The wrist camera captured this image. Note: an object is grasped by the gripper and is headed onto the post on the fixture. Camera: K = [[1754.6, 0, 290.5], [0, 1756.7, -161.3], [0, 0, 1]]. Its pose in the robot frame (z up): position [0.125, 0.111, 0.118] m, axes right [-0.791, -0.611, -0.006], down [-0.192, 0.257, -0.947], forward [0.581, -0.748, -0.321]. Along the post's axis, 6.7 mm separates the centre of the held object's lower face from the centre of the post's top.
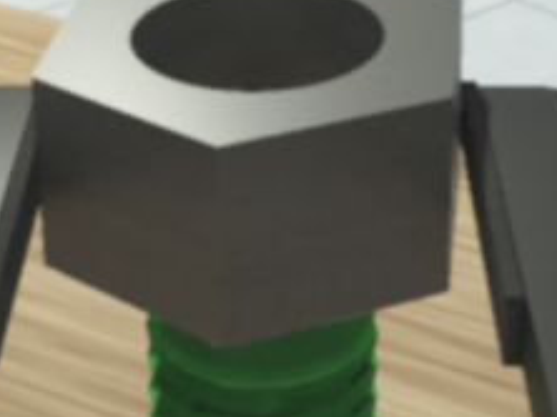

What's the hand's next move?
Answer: It's lined up and straight, so slide it straight on.
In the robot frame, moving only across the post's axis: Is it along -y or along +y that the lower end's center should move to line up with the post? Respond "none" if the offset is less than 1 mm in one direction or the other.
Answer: none
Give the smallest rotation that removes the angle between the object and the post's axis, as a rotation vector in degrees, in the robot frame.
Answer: [1, 0, 0]
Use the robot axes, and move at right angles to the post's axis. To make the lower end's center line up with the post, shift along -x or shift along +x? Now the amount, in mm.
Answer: 0 mm
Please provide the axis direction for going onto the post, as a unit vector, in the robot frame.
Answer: [0.00, 0.00, -1.00]
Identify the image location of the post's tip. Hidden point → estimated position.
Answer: (262, 307)
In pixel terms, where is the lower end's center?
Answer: (261, 219)
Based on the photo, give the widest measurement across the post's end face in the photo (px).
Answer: 214 px
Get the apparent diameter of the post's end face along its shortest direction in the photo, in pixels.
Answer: 123 px
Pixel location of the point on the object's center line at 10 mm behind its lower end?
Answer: (258, 84)
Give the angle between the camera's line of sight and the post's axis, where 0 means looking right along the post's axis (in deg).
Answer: 56°
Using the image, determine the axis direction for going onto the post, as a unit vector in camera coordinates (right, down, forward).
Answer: [0.01, 0.95, 0.32]
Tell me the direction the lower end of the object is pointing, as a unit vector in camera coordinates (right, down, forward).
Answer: [0.01, 0.95, 0.33]
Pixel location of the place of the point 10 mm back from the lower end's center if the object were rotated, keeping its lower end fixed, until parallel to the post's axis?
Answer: (259, 83)
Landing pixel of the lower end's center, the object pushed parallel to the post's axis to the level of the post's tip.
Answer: (262, 307)
